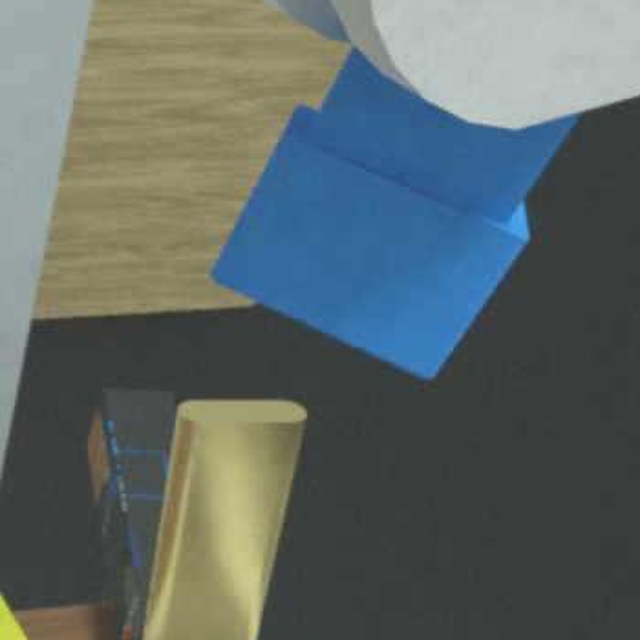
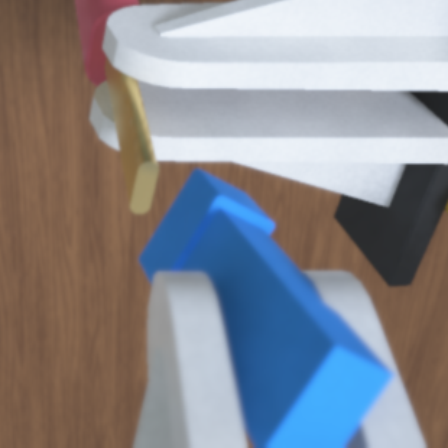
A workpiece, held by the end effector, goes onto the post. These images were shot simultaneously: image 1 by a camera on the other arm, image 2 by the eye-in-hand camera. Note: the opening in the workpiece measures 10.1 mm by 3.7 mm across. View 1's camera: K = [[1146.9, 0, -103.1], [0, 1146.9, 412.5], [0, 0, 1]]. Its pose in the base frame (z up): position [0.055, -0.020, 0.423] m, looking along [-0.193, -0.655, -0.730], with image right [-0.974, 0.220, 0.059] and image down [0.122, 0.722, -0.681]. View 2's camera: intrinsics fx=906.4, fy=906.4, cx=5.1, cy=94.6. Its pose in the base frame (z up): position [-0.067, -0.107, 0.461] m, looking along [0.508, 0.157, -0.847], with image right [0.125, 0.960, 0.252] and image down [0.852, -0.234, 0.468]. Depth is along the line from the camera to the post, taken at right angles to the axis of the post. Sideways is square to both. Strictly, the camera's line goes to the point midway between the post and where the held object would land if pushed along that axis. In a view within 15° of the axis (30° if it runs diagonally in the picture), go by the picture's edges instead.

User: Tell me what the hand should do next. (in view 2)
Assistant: Tilt the workpiece's rear end 9.1° to the left and 14.2° away from the viewer, pivoting on its leading end. Twist it 23.8° anticlockwise, as seen from its rear end. Shift the workpiece 5 mm to the left and 1 mm away from the viewer. Then slide it straight on.

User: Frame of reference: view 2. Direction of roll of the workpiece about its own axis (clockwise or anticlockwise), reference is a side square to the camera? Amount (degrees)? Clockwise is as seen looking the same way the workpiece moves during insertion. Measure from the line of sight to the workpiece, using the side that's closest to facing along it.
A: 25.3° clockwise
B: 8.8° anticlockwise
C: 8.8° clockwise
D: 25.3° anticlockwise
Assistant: D

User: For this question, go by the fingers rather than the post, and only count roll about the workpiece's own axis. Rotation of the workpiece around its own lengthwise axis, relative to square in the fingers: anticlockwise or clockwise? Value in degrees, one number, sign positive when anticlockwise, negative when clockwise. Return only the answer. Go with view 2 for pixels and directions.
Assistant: -29.8
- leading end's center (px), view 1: x=323, y=306
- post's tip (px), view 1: x=242, y=411
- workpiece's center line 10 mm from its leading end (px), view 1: x=404, y=169
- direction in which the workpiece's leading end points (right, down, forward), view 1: [-0.28, 0.78, 0.56]
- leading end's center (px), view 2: x=191, y=227
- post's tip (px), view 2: x=144, y=188
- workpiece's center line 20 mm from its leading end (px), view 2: x=242, y=297
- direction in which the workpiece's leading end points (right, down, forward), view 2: [-0.08, -0.25, 0.96]
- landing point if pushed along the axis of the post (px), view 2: x=178, y=178
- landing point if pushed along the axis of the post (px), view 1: x=292, y=445
